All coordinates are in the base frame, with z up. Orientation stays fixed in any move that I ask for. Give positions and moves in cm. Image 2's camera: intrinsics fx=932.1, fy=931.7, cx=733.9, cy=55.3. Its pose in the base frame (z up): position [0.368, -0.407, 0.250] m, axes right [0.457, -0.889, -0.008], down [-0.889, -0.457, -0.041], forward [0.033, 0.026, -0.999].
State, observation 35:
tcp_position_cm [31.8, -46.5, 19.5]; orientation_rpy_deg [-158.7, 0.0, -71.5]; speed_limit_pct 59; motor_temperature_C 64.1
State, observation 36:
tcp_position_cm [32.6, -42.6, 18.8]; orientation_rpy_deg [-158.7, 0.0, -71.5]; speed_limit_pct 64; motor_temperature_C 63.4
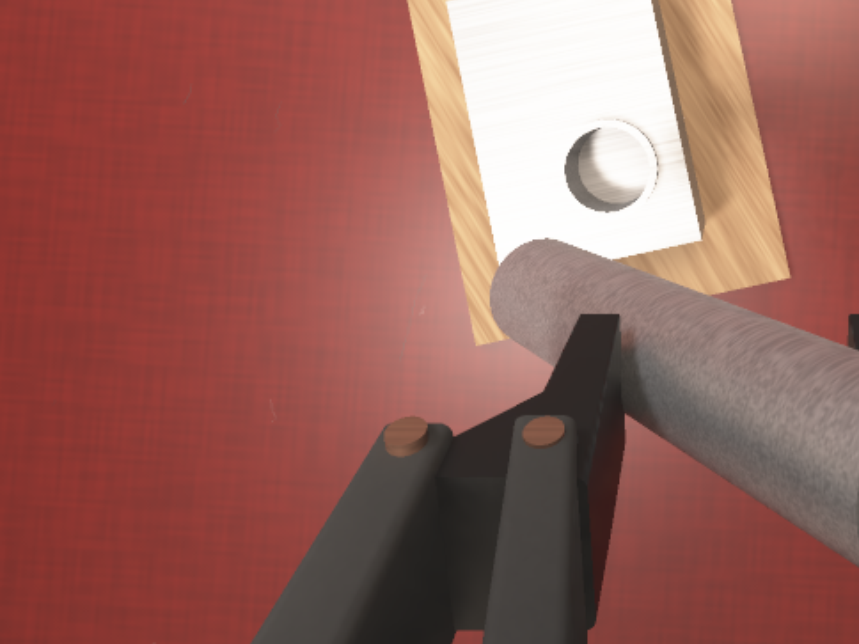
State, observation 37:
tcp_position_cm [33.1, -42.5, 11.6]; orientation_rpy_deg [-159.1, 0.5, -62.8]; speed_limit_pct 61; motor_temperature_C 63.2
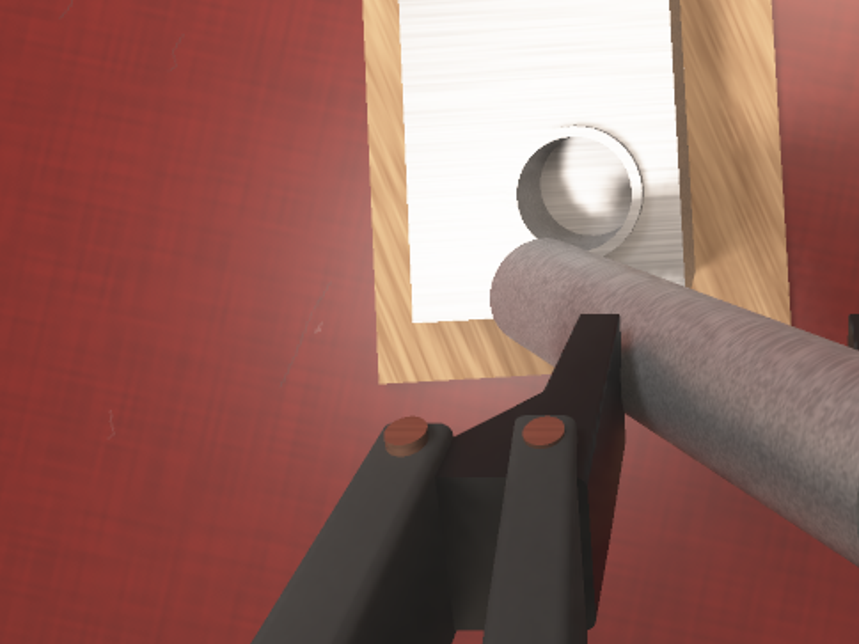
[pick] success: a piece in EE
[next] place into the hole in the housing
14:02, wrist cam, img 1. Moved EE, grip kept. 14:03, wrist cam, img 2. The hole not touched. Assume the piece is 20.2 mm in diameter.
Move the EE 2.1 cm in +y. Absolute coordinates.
[33.1, -40.4, 11.6]
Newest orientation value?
[-159.1, 0.5, -62.8]
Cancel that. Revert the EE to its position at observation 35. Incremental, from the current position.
[-1.3, -4.0, 7.9]
